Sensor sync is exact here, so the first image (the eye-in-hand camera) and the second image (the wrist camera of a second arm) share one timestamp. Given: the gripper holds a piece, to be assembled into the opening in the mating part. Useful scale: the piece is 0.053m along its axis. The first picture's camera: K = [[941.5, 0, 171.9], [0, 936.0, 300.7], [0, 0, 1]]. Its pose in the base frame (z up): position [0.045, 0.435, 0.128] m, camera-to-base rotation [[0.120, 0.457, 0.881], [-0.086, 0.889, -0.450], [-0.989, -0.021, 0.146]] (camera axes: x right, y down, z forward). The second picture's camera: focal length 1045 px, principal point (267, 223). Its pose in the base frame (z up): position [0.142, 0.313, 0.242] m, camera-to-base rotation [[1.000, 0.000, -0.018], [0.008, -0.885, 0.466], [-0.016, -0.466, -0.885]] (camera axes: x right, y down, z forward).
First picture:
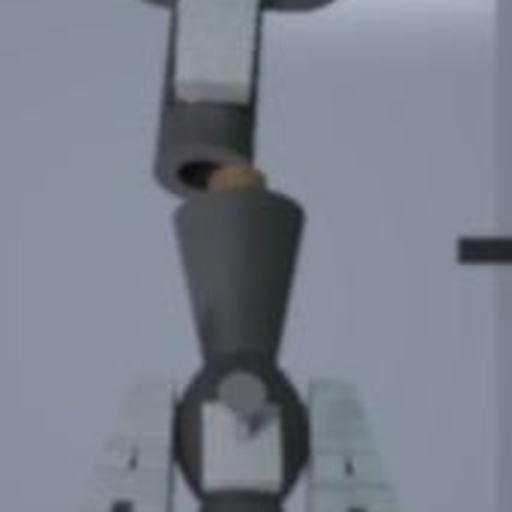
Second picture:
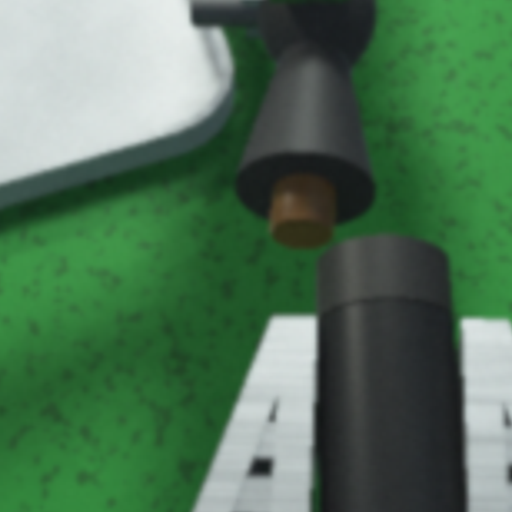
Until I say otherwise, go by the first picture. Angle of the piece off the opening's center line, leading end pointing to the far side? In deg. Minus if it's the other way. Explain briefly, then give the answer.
Leading end at (238, 179)
30 mm back along its center line: (240, 407)
If it were straight, that would be at (224, 401)
The difference has a component of 5.8 px to the far side
At about 3.15 px/mm, that's 5.8 / 3.15 = 1.8 mm
Its rear end leans asin(1.8 / 30) = 3° that way, so its leading end points to the near side
Final answer: -3

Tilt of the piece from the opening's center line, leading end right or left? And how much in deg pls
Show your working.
Leading end at (238, 179)
30 mm back along its center line: (240, 407)
If it were straight, that would be at (224, 401)
The difference has a component of 17.4 px right
At about 8.89 px/mm, that's 17.4 / 8.89 = 2.0 mm
Its rear end leans asin(2.0 / 30) = 4° that way, so its leading end points left
Final answer: left, 4°

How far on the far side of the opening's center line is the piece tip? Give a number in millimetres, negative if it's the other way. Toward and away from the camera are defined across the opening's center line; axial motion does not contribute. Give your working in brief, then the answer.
The first picture: leading end at (238, 179), opening at (203, 175)
The second picture: leading end at (301, 234), opening at (382, 265)
Let g be the gap along the axis, d the offset away from the first picture's camera, and s the offset to the right in the first picture
s ≈ 4.7 mm
In the first picture it looks 0.2 mm out along the axis: 0.82 g + 0.57 d - 0.01 s = 0.2
In the second picture it looks -8.9 mm across the axis (right is positive): 1.0 d + 0.02 s = -8.9
Solving: g = 6.6 mm, d = -9.0 mm
Final answer: -9.0
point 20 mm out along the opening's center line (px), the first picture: (192, 303)
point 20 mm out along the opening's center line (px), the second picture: (374, 106)
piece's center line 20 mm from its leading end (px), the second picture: (311, 94)
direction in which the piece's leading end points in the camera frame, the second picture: [-0.08, 0.85, -0.51]
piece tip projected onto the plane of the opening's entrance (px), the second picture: (302, 287)
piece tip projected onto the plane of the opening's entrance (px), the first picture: (241, 138)

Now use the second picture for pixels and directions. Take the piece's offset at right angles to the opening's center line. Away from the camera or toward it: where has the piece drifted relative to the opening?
Away from it

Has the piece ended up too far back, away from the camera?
Yes
